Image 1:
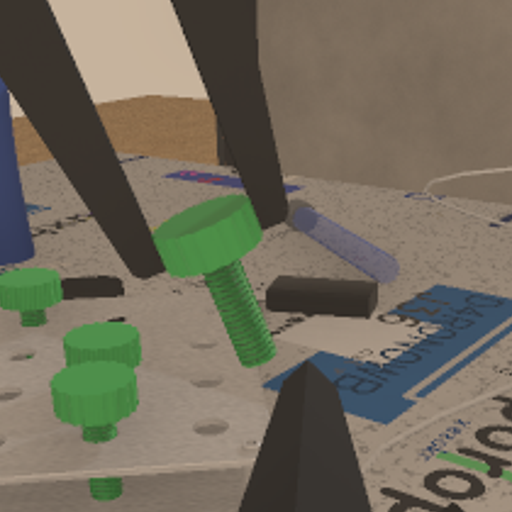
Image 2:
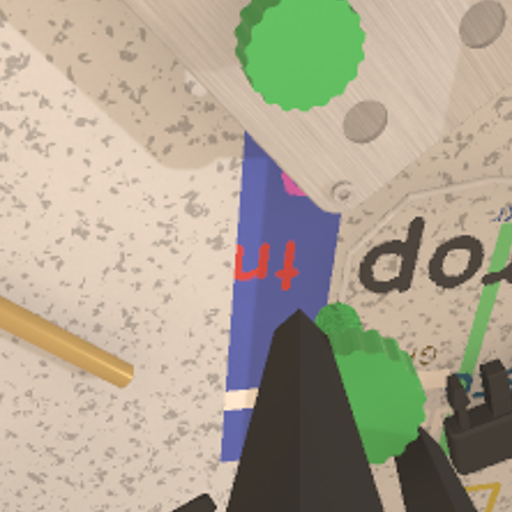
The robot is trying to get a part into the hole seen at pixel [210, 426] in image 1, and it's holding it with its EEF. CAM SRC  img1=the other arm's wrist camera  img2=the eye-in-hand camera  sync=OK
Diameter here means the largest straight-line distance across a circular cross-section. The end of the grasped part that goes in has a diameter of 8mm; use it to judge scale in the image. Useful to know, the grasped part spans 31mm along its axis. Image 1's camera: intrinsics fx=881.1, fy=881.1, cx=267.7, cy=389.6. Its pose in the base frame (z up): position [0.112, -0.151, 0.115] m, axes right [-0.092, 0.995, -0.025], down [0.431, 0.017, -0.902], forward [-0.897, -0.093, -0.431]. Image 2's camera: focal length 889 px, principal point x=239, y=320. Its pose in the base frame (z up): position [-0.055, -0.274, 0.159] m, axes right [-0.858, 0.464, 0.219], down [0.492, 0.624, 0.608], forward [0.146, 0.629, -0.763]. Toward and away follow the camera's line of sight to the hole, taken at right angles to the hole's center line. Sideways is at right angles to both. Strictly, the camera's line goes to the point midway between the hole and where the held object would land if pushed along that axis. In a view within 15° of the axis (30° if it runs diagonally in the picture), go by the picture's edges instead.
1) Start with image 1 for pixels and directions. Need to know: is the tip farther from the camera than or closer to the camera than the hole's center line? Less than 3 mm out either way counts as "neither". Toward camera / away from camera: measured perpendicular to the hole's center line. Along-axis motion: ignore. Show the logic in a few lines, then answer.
Image 1: tip at x=259, y=357, hole at x=210, y=426
Image 2: tip at x=336, y=322, hole at x=365, y=122
Let g be the gap along the axis, d the offset away from image 1's camera, and s the offset to the right in image 1
s ≈ 11.1 mm
In image 1 it looks 13.0 mm out along the axis: 0.89 g + 0.47 d - 0.01 s = 13.0
In image 2 it looks -23.9 mm across the axis (right is positive): 1.0 d = -23.9
Solving: g = 27.4 mm, d = -23.9 mm
=> closer
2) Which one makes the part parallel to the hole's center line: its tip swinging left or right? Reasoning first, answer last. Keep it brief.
Tip at x=259, y=357
30 mm back along its center line: x=201, y=219
If it were straight, that would be at x=254, y=207
The difference has a component of 53.7 px left
At about 5.45 px/mm, that's 53.7 / 5.45 = 9.9 mm
Its back end leans asin(9.9 / 30) = 19° that way, so its tip points right
=> left
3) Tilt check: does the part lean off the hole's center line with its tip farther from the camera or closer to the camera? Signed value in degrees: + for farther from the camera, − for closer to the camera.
1
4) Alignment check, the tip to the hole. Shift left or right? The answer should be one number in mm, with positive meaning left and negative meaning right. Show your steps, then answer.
Tip at x=259, y=357, hole at x=210, y=426
Gap along the axis ≈ 27.4 mm
Pushed straight in, it lands at x=263, y=476
Its miss has a component of 49.6 px right
Scale that way ≈ 4.48 px/mm
Offset = 49.6 / 4.48 = 11.1 mm
=> 11.1
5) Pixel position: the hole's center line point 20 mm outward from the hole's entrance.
x=206, y=348
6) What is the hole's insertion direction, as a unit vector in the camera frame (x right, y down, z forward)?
[0.03, 0.90, 0.43]
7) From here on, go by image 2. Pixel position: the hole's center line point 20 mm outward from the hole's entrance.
x=405, y=175
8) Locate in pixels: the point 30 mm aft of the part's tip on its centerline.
x=358, y=409
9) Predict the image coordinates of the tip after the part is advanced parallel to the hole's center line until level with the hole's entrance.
x=294, y=237
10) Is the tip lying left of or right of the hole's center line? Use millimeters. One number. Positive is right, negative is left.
-22.3
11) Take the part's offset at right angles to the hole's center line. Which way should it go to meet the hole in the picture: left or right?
Right
